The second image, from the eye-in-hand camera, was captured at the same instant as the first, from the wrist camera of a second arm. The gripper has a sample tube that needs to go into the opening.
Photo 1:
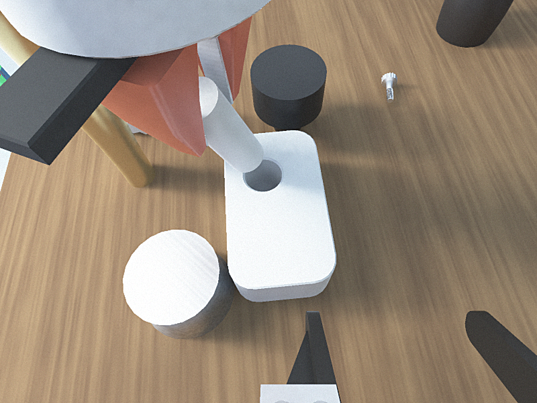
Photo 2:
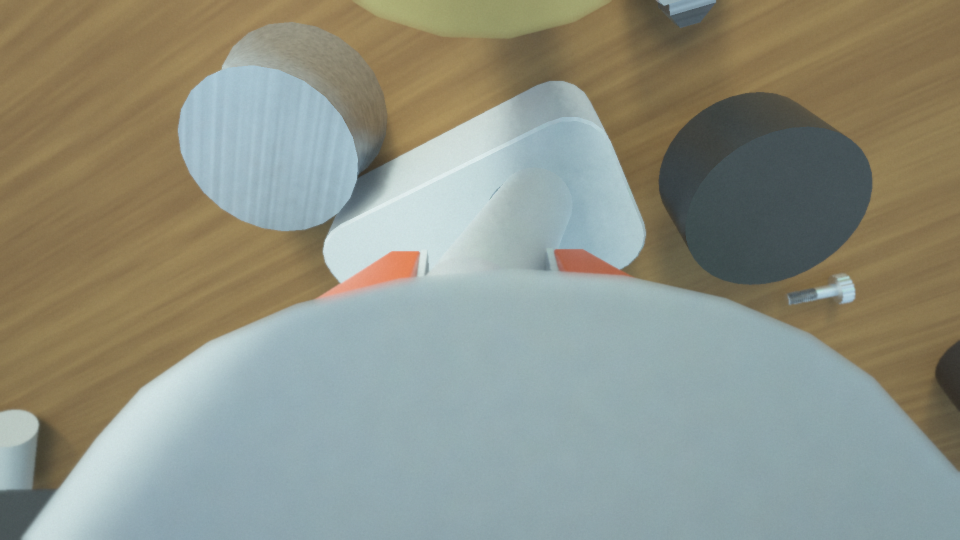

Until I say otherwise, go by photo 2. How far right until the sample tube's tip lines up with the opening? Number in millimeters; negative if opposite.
-2.6
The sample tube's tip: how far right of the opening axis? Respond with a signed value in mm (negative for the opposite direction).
+2.6
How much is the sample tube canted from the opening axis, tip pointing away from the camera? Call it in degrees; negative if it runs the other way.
+12
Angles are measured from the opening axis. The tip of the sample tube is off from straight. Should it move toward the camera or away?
toward
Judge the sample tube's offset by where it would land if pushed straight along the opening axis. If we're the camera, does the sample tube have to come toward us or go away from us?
away from us
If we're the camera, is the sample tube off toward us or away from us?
toward us
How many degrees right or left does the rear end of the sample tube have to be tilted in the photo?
14° right.
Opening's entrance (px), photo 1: [263, 174]
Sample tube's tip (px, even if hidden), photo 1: [247, 156]
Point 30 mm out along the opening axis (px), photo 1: [259, 135]
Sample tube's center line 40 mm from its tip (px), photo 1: [208, 113]
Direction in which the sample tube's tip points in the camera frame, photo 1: [0.29, 0.25, 0.93]
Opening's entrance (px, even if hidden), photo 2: [526, 213]
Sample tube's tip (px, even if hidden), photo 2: [535, 202]
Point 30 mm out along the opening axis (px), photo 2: [536, 285]
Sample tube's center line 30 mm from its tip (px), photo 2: [504, 255]
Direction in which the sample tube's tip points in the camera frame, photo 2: [0.27, -0.42, 0.87]
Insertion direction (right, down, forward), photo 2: [0.00, -0.57, 0.82]
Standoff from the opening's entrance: 9.6 mm
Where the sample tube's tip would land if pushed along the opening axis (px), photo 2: [532, 183]
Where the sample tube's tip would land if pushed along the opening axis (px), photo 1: [248, 167]
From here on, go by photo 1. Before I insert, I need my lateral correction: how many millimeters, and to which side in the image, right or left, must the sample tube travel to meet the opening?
6.4 mm, right
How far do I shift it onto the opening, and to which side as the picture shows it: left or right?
6.4 mm to the right
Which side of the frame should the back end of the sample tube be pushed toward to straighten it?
Right
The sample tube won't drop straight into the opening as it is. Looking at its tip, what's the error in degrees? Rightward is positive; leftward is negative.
+16°
